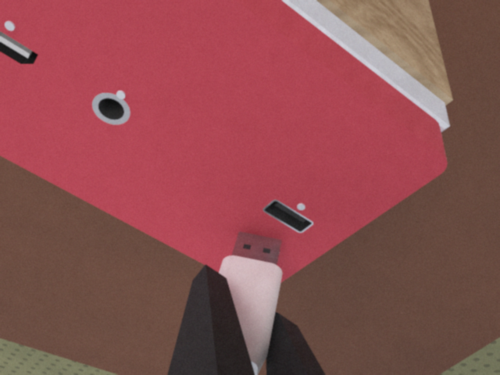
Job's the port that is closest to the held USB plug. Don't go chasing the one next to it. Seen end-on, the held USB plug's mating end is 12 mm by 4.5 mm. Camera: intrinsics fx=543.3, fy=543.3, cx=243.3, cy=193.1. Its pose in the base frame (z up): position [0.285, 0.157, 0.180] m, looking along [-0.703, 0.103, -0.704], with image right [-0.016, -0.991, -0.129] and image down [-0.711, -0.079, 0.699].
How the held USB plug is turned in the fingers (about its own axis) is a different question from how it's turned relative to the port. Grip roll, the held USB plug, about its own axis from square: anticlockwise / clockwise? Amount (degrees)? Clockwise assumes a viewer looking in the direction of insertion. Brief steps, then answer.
Across its tip, its midline runs from (238, 236) to (280, 245)
Square in the fingers, that would run from (242, 229) to (276, 253)
So it's rolled about 31° anticlockwise
=> Anticlockwise, 31°
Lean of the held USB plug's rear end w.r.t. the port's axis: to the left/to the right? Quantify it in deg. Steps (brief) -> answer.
Tip at (259, 241)
20 mm back along its center line: (246, 293)
If it were straight, that would be at (250, 302)
The difference has a component of 5.3 px to the left
At about 4.06 px/mm, that's 5.3 / 4.06 = 1.3 mm
Its rear end leans asin(1.3 / 20) = 4° that way, so its tip points to the right
=> Left, 4°
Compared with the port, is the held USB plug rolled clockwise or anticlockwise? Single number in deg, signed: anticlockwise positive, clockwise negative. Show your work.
Across its tip, its midline runs from (238, 236) to (280, 245)
Matched to the port, that would run from (242, 228) to (276, 253)
So it's rolled about 31° anticlockwise
=> 31
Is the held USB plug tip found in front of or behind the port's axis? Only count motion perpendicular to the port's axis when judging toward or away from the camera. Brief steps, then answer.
Tip at (259, 241), port at (288, 216)
Gap along the axis ≈ 1.3 mm
Pushed straight in, it lands at (259, 237)
Its miss has a component of 24.4 px away from the viewer
Scale that way ≈ 2.48 px/mm
Offset = 24.4 / 2.48 = 9.8 mm
=> Behind
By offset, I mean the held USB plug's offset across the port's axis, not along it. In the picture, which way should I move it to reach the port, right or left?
right
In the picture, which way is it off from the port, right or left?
left
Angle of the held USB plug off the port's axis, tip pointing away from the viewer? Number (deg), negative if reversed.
9
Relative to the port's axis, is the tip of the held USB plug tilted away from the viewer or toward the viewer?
Away
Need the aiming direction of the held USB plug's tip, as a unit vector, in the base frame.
[-0.16, -0.06, -0.99]
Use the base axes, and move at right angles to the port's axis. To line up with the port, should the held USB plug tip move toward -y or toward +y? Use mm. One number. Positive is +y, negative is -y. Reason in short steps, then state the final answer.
Move to the right ≈ 6.8 mm, along [-0.06, -1.00, 0.00]
Move away from the viewer ≈ -9.9 mm, along [-1.00, 0.06, 0.00]
y: 6.8 × -1.0 + -9.9 × 0.06 = -7.4 mm
=> -7.4
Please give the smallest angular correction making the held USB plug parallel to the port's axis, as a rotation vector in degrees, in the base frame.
[3, -9, 0]
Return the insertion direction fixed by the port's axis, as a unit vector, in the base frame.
[0.00, 0.00, -1.00]
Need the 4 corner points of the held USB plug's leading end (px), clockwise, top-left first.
(238, 230), (282, 239), (279, 251), (237, 243)
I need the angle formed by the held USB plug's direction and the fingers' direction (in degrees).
23°
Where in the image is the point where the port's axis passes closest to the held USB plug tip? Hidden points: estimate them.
(287, 220)
